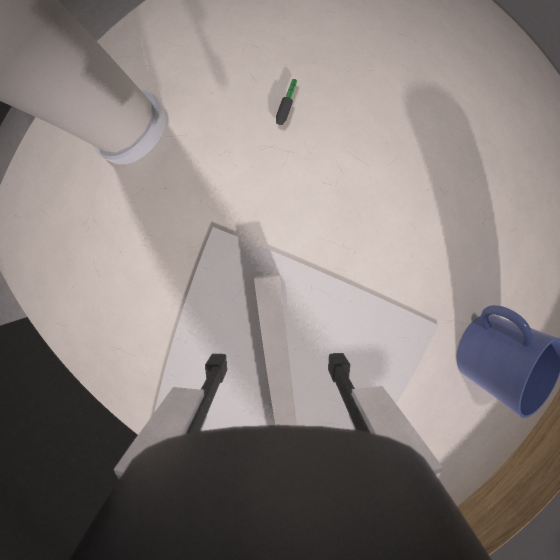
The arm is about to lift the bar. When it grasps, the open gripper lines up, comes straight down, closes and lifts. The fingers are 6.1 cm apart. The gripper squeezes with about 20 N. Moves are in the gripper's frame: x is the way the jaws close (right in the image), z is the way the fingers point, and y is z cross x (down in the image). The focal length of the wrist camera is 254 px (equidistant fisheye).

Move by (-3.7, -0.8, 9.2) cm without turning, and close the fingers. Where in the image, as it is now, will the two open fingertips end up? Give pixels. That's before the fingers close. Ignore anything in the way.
(207, 313) and (270, 313)

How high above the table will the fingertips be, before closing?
0.8 cm

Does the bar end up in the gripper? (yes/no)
no

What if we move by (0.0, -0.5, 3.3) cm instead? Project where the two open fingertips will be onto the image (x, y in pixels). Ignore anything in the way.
(235, 337) and (319, 337)

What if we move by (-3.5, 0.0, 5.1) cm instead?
(196, 334) and (271, 335)
